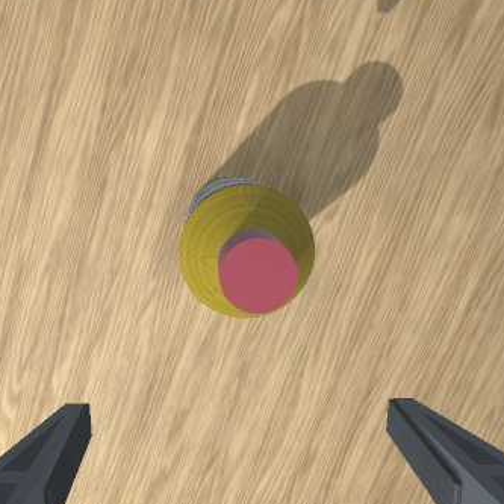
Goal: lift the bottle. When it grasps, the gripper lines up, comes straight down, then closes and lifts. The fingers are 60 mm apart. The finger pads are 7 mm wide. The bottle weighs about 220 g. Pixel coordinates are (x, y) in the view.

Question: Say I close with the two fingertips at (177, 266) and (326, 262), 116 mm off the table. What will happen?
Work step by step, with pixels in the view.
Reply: Way in: clear.
The fingers overlap it by 21 mm from their tips.
Width at the pads: 27 mm
Once gripped, the pads press on it head-on.
Weight: about 220 g
Center of mass: (239, 238), 1 mm horizontally from the middle of where it's gripped
The pads can hold that.
Answer: It's held firmly, and lifts cleanly.
